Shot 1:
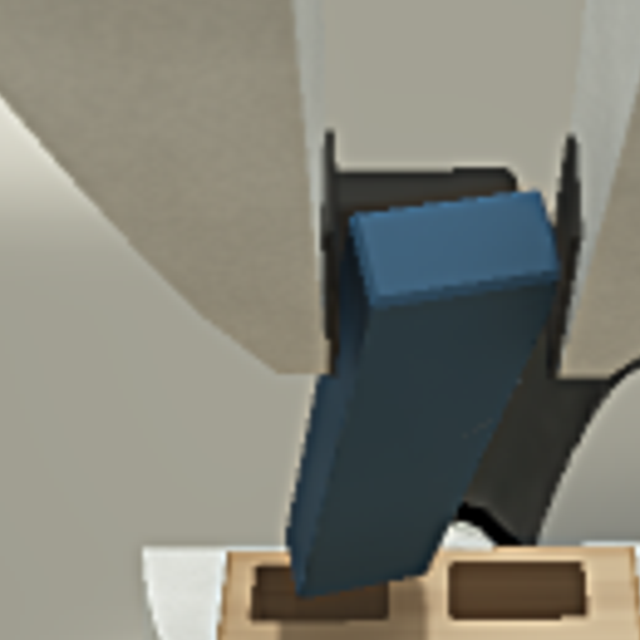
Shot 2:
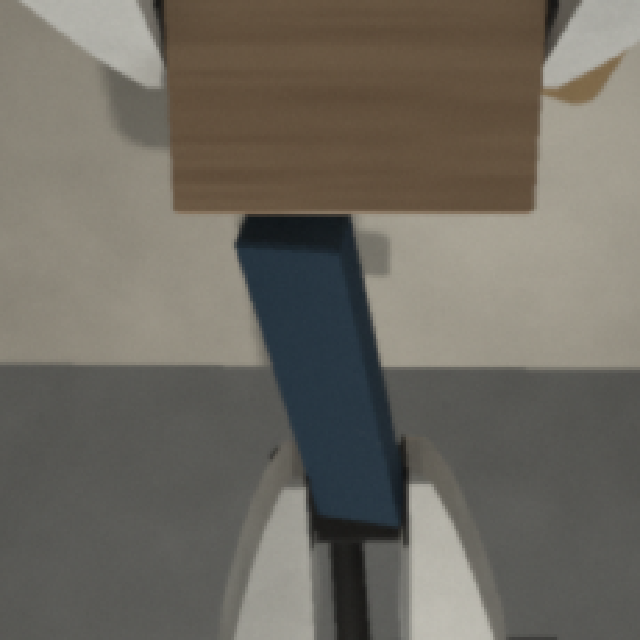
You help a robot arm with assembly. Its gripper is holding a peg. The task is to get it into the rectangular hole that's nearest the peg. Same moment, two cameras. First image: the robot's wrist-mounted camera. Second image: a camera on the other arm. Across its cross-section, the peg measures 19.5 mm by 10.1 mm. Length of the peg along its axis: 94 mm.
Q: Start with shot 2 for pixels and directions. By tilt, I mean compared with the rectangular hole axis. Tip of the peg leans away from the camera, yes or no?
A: No

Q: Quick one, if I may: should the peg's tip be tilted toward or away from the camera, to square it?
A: Away

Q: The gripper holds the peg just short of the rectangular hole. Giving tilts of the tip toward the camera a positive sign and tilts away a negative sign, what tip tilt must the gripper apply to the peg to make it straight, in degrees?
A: -22°

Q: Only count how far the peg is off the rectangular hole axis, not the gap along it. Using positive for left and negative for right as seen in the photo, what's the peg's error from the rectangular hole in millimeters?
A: -5.2 mm

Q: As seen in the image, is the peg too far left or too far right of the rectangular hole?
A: Too far right

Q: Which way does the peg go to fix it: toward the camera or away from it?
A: Away from the camera, 3.6 mm.

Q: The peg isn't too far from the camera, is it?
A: No, it isn't.

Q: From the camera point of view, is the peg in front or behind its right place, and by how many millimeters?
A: In front, 3.6 mm

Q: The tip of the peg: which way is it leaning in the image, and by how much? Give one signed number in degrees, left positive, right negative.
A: 10°

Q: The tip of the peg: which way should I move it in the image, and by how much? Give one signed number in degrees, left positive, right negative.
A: -10°

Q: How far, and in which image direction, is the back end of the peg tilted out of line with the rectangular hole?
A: 10° to the right
